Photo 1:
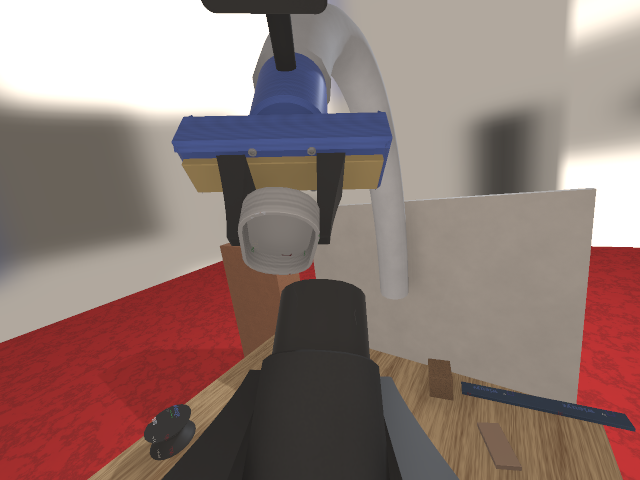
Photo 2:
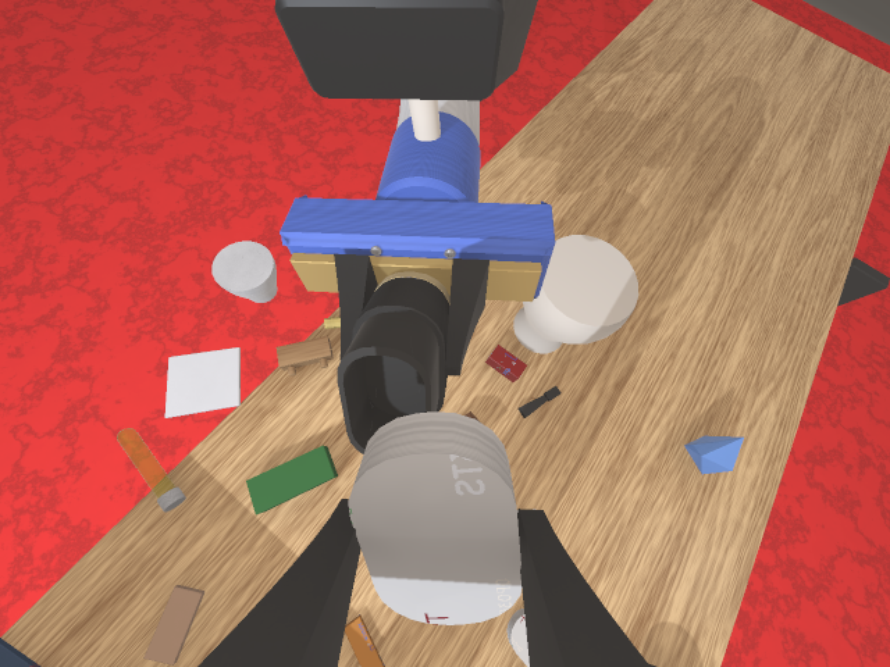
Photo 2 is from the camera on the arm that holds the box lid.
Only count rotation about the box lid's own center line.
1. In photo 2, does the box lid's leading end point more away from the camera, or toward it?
Away
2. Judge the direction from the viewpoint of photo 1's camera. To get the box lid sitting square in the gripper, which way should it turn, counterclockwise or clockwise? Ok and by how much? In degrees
Counterclockwise, 10.1°
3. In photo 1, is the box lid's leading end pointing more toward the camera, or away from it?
Toward
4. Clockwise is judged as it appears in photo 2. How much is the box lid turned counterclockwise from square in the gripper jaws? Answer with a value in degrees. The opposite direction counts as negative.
10.1
